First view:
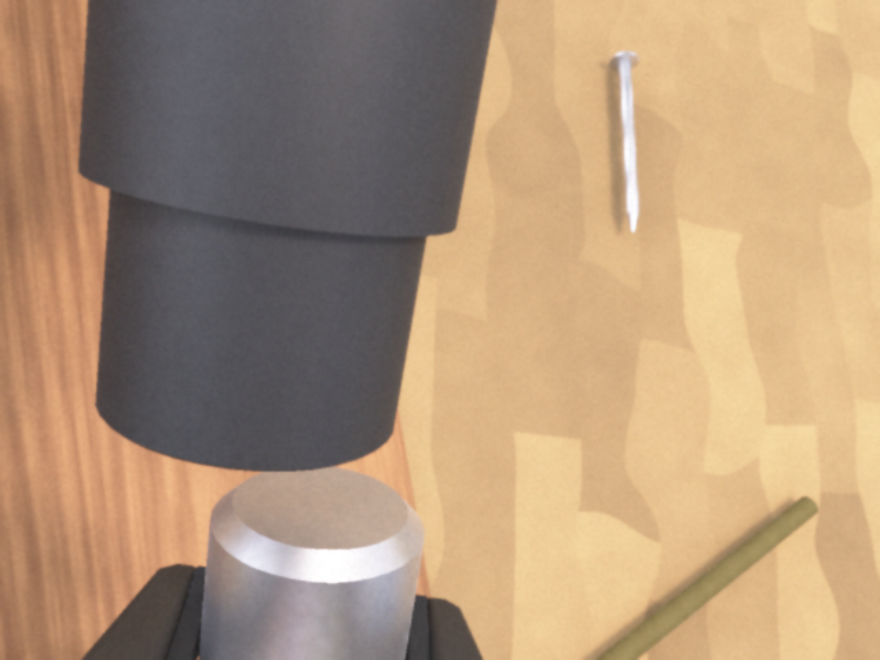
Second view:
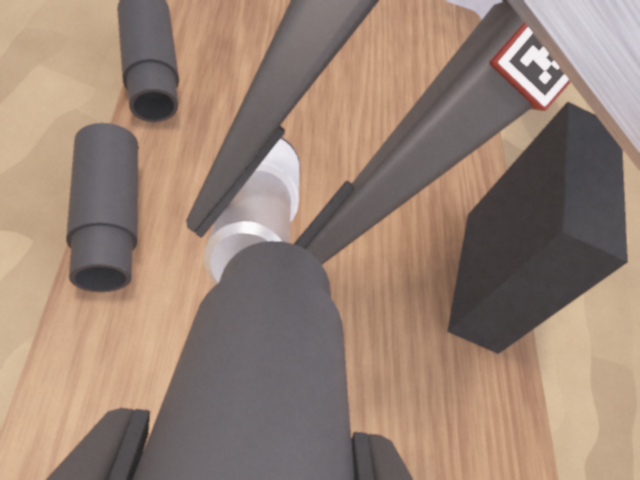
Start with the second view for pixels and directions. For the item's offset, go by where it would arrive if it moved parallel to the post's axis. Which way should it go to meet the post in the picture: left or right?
Left
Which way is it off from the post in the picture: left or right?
Right
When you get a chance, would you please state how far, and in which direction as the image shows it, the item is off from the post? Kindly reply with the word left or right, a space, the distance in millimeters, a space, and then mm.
right 8 mm
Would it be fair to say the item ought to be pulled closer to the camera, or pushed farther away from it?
pulled
